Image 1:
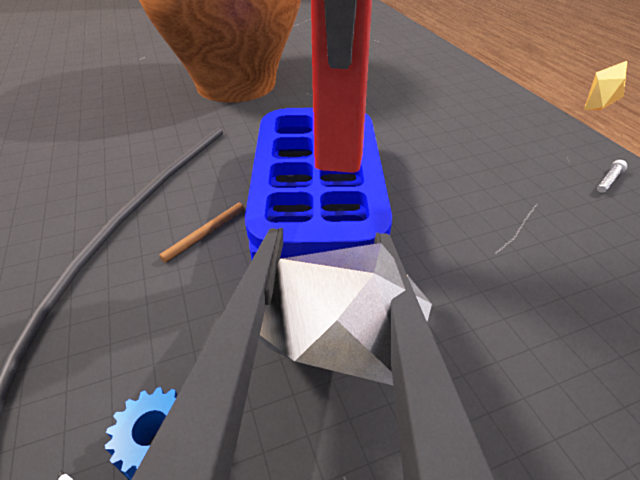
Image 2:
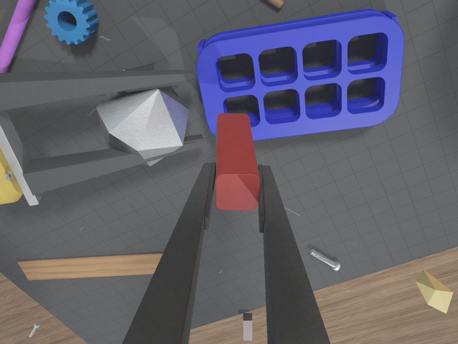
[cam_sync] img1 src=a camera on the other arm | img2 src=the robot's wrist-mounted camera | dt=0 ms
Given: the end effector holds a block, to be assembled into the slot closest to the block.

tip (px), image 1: [339, 159]
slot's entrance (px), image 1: [344, 205]
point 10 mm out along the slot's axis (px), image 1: [345, 187]
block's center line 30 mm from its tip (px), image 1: [340, 84]
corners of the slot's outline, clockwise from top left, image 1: [319, 191], [365, 190], [370, 221], [320, 222]
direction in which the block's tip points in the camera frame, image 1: [0.01, 0.76, 0.64]
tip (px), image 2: [232, 128]
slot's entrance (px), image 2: [241, 112]
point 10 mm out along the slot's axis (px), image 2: [241, 119]
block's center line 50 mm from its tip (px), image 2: [236, 177]
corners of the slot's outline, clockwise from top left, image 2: [221, 98], [257, 93], [261, 125], [227, 130]
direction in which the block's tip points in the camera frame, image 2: [-0.02, -0.53, 0.85]
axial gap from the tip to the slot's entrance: 27.0 mm
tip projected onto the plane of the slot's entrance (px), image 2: [234, 108]
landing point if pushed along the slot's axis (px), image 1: [337, 211]

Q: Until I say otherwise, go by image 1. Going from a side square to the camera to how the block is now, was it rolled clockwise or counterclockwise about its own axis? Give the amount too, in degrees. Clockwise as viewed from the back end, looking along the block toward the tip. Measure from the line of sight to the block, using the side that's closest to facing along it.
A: clockwise, 7°

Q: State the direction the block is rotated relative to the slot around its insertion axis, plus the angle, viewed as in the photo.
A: clockwise, 11°

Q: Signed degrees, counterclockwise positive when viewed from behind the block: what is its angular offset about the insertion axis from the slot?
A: -11

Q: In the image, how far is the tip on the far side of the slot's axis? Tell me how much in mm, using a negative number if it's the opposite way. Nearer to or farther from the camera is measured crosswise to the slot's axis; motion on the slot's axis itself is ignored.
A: -4.4

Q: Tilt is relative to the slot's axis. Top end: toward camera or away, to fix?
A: toward

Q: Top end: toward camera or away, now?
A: away
